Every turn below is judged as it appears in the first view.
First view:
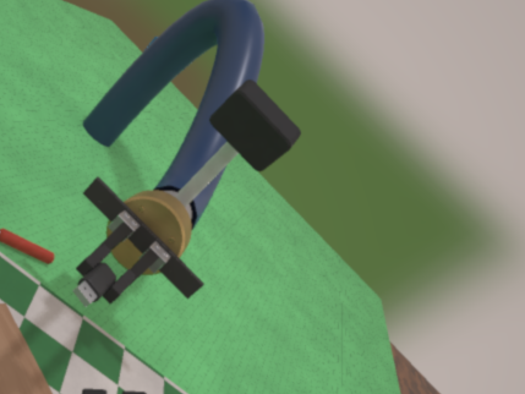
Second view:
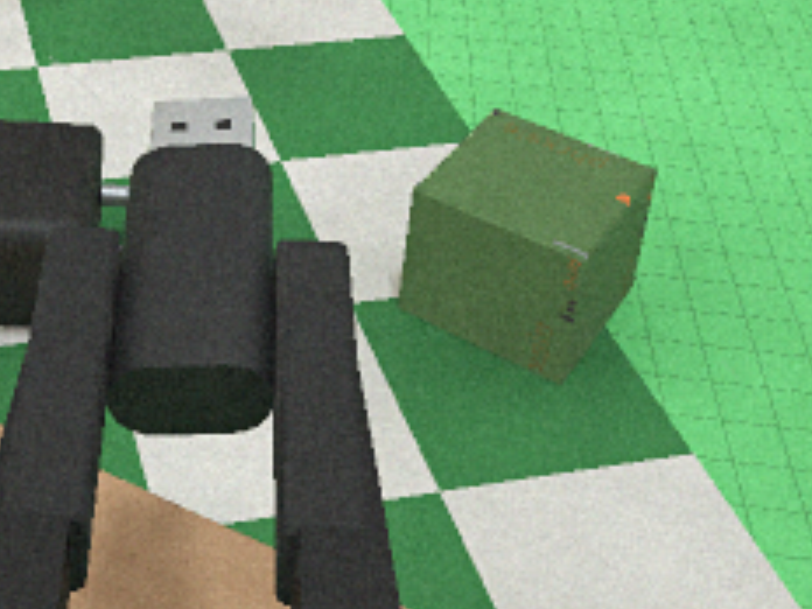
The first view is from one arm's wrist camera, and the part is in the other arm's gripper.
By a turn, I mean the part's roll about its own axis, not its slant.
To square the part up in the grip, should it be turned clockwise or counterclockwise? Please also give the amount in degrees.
Counterclockwise, 8 degrees

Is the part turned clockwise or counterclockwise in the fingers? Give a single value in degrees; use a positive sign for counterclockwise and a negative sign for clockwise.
-8
